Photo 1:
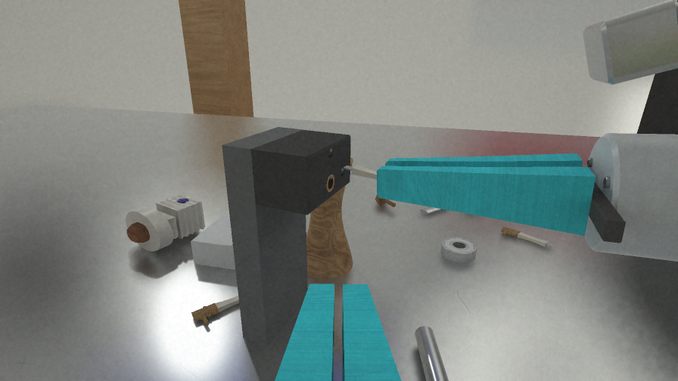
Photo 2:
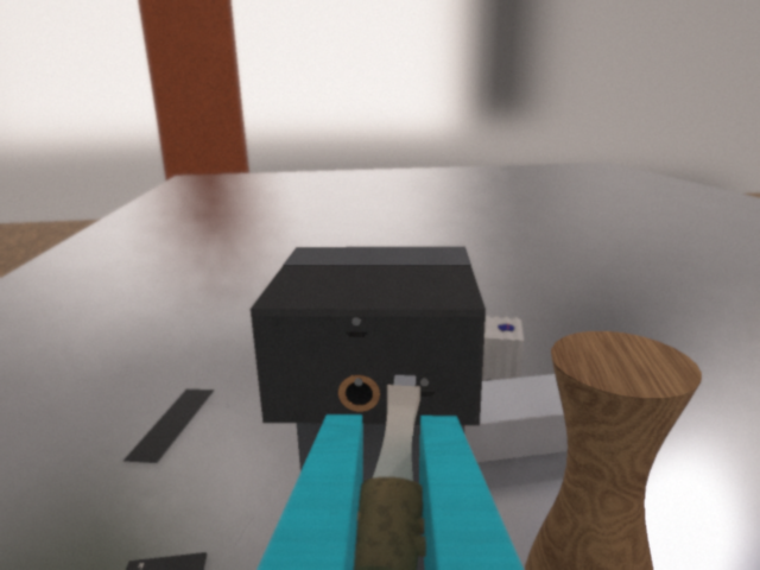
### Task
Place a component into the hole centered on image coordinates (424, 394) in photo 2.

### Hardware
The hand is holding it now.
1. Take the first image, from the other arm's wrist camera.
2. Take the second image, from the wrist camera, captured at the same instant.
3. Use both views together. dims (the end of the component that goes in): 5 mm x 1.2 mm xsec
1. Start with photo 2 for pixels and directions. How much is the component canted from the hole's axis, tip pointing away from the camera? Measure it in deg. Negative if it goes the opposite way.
-5

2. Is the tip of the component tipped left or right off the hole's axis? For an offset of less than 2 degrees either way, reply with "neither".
Right

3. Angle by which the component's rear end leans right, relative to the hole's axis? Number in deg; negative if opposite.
-3

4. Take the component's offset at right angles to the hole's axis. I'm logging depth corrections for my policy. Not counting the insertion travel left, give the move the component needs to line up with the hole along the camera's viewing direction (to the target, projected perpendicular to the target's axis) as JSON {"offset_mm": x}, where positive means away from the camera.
{"offset_mm": 7}

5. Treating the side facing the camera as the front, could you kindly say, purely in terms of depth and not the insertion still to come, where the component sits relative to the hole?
In front of it
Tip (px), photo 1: [345, 167]
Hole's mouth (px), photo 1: [342, 175]
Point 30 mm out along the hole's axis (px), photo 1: [388, 182]
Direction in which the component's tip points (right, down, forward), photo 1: [-0.88, -0.26, 0.40]
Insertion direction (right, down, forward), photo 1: [-0.91, -0.16, 0.39]
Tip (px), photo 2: [405, 377]
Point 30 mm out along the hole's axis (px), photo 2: [427, 475]
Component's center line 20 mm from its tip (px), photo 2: [398, 434]
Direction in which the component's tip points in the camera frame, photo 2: [0.09, -0.43, 0.90]
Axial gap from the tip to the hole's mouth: 4 mm
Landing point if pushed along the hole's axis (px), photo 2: [405, 369]
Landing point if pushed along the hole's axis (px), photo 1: [339, 166]
